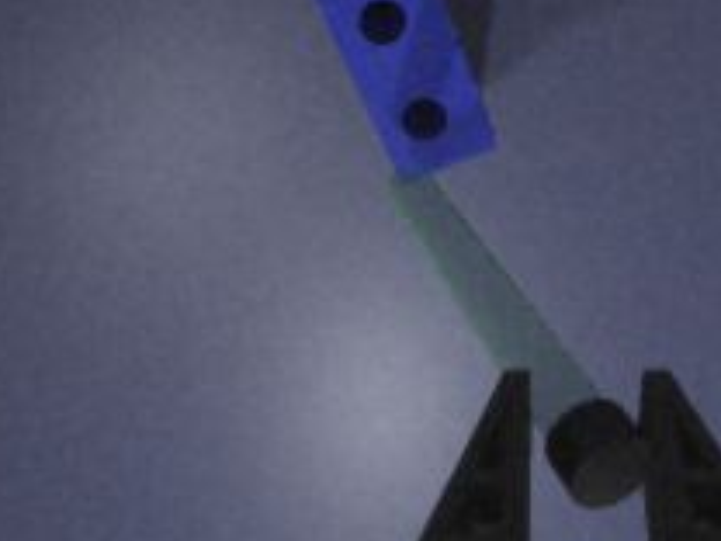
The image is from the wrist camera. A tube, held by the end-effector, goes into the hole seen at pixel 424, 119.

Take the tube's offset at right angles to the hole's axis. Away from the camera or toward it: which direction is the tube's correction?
Toward the camera.
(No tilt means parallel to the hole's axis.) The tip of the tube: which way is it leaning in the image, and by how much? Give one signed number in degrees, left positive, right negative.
14°
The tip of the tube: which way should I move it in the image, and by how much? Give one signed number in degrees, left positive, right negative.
-14°
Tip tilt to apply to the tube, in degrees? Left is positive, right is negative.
-14°
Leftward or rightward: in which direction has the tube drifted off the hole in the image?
Leftward
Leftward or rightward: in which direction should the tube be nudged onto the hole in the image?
Rightward
